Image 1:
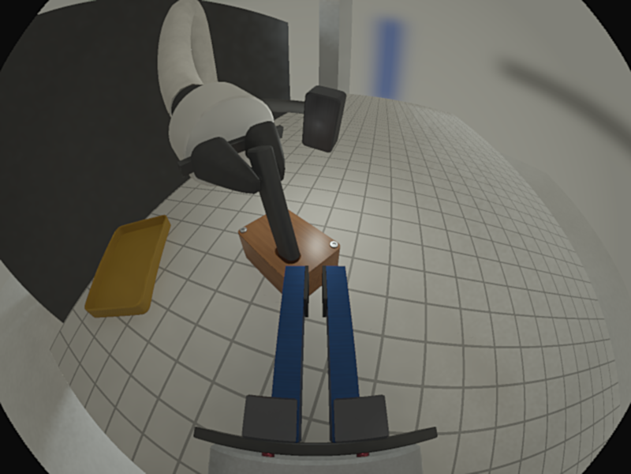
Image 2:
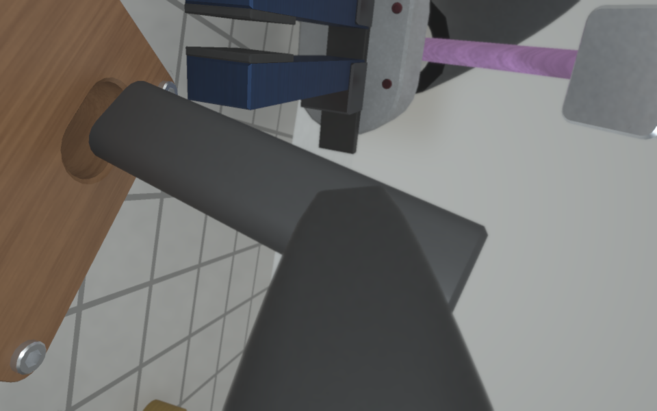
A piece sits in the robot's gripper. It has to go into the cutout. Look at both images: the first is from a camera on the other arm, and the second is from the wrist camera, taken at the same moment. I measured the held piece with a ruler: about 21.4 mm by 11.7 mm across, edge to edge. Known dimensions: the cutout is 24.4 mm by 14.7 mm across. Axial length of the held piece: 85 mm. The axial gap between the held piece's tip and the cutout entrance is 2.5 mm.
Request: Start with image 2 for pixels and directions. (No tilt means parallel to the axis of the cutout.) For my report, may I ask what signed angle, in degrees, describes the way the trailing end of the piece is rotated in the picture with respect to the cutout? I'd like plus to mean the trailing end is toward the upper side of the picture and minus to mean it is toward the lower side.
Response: -13°

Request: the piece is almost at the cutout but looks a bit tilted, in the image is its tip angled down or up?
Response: its tip is angled up.

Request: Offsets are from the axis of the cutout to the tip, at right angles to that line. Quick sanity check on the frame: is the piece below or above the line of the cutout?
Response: Above

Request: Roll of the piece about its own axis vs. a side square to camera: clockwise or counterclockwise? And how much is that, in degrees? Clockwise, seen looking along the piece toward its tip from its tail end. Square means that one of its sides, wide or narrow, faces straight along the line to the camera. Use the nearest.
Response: 18 degrees clockwise

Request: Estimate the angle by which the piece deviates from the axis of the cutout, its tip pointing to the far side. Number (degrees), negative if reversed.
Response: 7

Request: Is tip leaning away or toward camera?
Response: away
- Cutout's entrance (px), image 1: (286, 253)
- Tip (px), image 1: (289, 254)
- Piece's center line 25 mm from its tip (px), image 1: (281, 228)
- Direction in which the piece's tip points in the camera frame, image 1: [0.18, 0.82, 0.54]
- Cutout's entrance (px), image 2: (102, 130)
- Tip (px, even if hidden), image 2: (121, 118)
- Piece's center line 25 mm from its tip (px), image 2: (202, 156)
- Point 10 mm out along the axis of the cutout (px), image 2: (138, 137)
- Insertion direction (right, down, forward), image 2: [-0.95, -0.18, 0.23]
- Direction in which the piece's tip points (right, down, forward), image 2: [-0.86, -0.40, 0.33]
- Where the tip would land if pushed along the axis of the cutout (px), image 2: (113, 117)
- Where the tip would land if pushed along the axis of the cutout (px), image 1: (289, 256)

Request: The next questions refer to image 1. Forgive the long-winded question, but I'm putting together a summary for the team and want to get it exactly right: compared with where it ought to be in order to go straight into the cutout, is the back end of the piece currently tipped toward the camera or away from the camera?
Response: Away

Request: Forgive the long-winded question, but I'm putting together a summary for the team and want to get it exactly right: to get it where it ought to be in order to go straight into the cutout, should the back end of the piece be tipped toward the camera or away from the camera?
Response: Toward
